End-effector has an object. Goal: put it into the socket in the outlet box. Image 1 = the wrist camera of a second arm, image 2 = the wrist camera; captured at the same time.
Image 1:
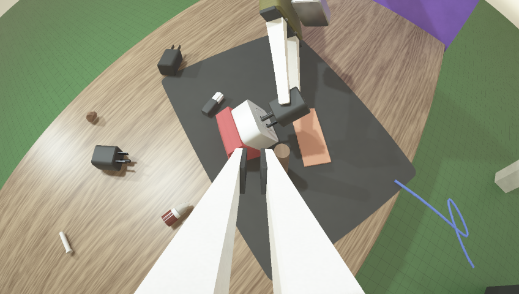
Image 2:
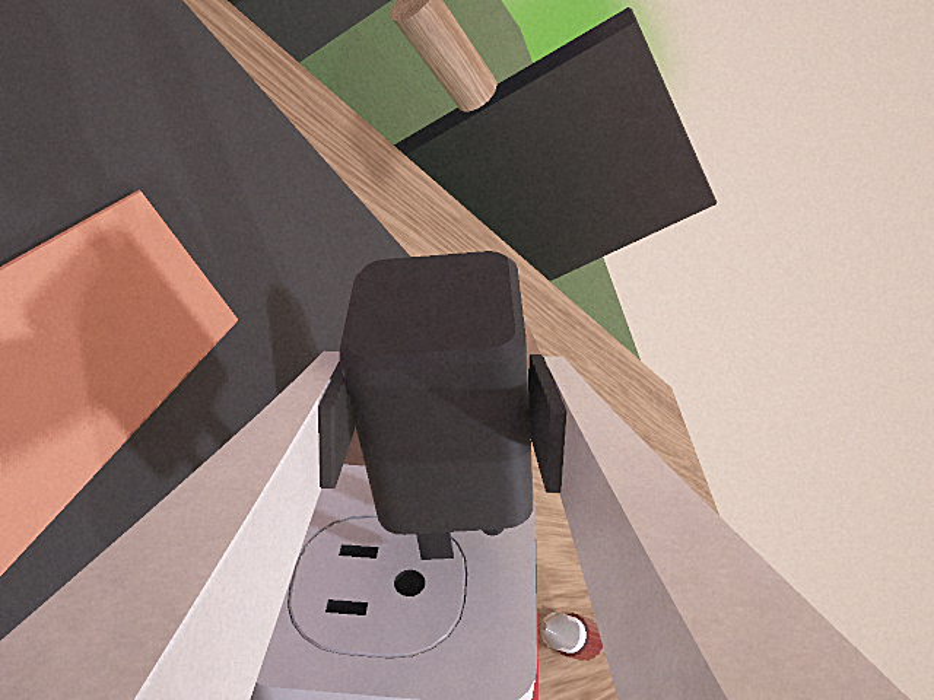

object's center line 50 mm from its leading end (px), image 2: (436, 328)
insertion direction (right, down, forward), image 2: [-0.03, 0.79, 0.61]

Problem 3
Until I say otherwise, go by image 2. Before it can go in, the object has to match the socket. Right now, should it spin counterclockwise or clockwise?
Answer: clockwise

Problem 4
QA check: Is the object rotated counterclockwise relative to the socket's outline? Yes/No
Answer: Yes

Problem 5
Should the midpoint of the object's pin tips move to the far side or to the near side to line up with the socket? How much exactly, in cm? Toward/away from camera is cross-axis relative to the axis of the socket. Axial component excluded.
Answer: near side, 0.90 cm

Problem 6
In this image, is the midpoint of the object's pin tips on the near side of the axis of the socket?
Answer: no
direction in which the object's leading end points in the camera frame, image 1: [-0.85, 0.46, 0.25]
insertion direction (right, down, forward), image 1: [-0.80, 0.48, 0.36]
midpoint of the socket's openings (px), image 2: (379, 580)

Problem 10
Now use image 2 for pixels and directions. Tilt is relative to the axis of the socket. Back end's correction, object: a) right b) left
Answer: a

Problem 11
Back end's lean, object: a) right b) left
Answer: b
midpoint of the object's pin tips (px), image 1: (263, 121)
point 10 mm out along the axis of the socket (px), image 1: (270, 115)
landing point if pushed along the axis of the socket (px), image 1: (260, 123)
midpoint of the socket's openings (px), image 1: (263, 119)
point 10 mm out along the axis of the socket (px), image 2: (377, 548)
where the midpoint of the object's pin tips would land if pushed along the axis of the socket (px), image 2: (463, 541)
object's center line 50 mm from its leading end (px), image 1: (299, 101)
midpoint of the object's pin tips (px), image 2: (463, 529)

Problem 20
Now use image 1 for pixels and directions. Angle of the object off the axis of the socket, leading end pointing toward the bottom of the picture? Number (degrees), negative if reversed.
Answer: -3

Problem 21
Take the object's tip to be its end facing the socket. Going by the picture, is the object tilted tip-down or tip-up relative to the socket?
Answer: tip-up
